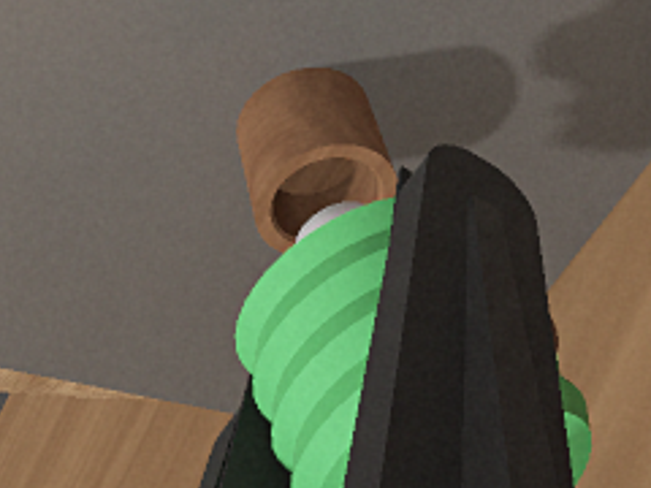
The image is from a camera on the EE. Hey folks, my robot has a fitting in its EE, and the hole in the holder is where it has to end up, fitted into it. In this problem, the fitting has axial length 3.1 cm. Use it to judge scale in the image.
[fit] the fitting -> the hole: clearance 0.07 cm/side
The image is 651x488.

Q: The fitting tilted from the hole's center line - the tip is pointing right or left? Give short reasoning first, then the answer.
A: Tip at [334, 231]
10 mm back along its center line: [372, 310]
If it were straight, that would be at [356, 307]
The difference has a component of 15.0 px right
At about 10.79 px/mm, that's 15.0 / 10.79 = 1.4 mm
Its back end leans asin(1.4 / 10) = 8° that way, so its tip points left
Answer: left

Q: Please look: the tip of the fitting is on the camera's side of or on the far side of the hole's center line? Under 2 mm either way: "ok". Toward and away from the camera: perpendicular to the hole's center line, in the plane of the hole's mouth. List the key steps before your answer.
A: Tip at [334, 231], hole at [327, 202]
Gap along the axis ≈ 10.0 mm
Pushed straight in, it lands at [314, 165]
Its miss has a component of 39.6 px towards the camera
Scale that way ≈ 6.78 px/mm
Offset = 39.6 / 6.78 = 5.8 mm
Answer: camera's side

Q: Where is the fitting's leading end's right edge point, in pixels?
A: [370, 213]

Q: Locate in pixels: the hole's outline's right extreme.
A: [379, 184]

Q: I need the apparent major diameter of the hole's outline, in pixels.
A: 110

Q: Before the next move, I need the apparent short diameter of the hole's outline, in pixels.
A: 78

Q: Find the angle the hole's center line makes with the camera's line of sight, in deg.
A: 45
